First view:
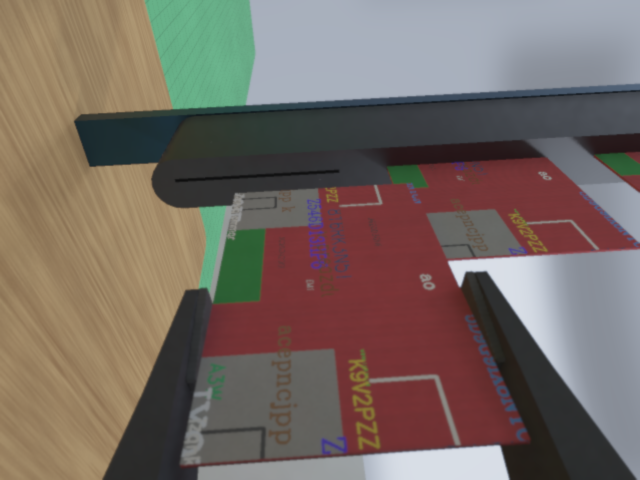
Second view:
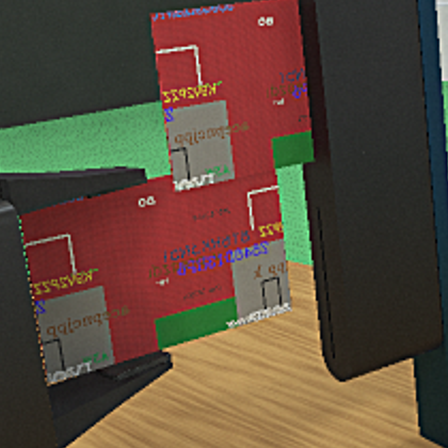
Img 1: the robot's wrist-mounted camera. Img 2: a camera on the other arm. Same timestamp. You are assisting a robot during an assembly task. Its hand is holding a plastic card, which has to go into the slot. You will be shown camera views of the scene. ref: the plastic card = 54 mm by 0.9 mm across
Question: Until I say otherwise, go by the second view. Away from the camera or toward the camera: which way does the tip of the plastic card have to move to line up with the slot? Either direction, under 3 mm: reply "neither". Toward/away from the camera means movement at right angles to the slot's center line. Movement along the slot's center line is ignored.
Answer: away
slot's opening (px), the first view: [257, 175]
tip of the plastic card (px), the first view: [323, 189]
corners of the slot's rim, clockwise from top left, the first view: [177, 178], [336, 169], [336, 173], [178, 182]
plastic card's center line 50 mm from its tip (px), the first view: [337, 298]
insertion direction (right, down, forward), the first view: [-0.05, -0.56, 0.82]
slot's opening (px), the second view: [326, 283]
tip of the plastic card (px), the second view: [282, 232]
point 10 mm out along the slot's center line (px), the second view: [301, 291]
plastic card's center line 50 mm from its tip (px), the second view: [145, 267]
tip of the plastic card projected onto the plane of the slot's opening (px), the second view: [317, 223]
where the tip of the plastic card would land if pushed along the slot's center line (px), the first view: [321, 169]
